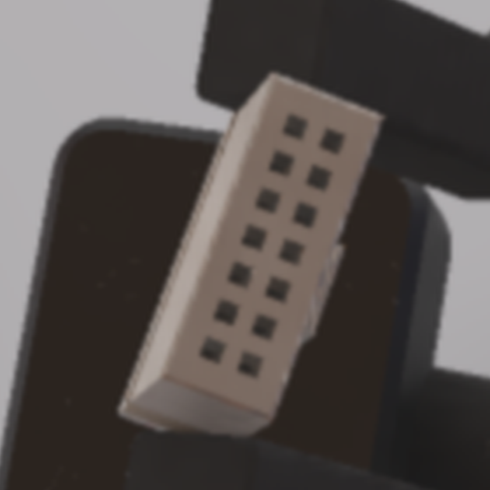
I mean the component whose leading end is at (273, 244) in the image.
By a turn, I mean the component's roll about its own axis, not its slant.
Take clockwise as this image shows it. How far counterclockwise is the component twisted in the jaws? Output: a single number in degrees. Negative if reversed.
-11
